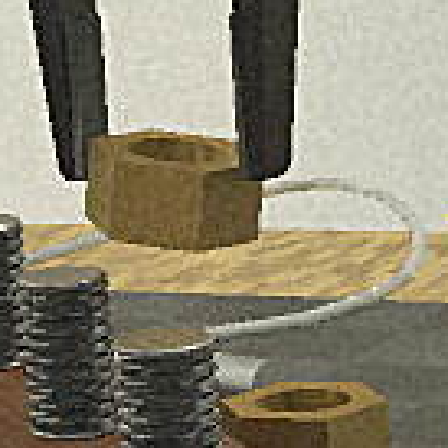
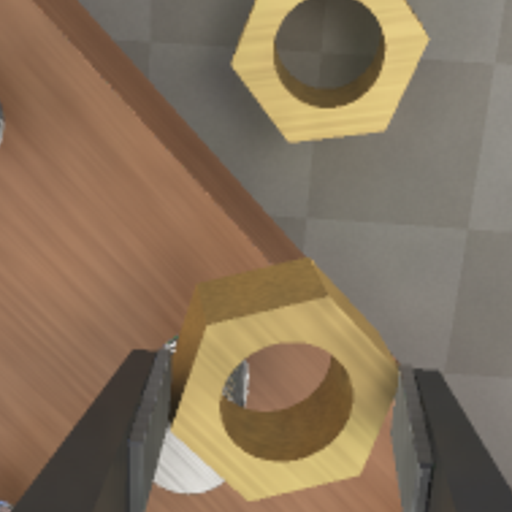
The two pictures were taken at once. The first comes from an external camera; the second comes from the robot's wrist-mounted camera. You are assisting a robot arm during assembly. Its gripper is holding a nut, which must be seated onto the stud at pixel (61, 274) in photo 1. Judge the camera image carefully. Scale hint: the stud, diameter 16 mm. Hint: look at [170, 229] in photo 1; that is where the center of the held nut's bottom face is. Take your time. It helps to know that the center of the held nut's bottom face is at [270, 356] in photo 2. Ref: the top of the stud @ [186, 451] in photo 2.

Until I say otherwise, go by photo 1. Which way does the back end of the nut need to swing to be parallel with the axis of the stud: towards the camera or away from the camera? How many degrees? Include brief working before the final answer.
If it were straight, the nut would be seen about 79° from end-on
It's seen about 75° from end-on
Its back end leans 79 - 75 = 4° towards the camera, so its leading end points away from the camera
Answer: Away, 4°
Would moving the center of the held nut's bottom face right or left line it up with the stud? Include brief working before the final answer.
Leading end at [170, 229], stud at [61, 274]
Gap along the axis ≈ 4.0 mm
Pushed straight on, it lands at [172, 252]
Its miss has a component of 112.5 px right
Scale that way ≈ 6.06 px/mm
Offset = 112.5 / 6.06 = 18.6 mm
Answer: Left
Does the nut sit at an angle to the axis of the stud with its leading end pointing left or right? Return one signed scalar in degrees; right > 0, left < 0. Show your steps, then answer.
Leading end at [170, 229]
10 mm back along its center line: [174, 171]
If it were straight, that would be at [164, 170]
The difference has a component of 9.9 px right
At about 6.07 px/mm, that's 9.9 / 6.07 = 1.6 mm
Its back end leans asin(1.6 / 10) = 9° that way, so its leading end points left
Answer: -9
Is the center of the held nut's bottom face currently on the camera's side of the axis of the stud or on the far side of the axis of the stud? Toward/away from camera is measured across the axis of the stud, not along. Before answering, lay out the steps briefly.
Photo 1: leading end at [170, 229], stud at [61, 274]
Photo 2: leading end at [270, 356], stud at [186, 451]
Let g be the gap along the axis, d the offset away from photo 1's camera, and s the offset to the right in photo 1
s ≈ 18.6 mm
In photo 1 it looks 6.0 mm out along the axis: 0.98 g + 0.2 d = 6.0
In photo 2 it looks -14.6 mm out along the axis: 0.52 g - 0.69 d - 0.51 s = -14.6
Solving: g = 4.0 mm, d = 10.4 mm
Answer: Far side
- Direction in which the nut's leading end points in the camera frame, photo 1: [-0.03, 0.98, 0.21]
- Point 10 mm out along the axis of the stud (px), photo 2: [179, 488]
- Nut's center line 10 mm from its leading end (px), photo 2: [282, 390]
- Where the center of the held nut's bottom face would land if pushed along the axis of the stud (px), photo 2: [271, 343]
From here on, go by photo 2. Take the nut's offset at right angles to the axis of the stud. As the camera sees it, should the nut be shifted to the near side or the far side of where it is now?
the far side
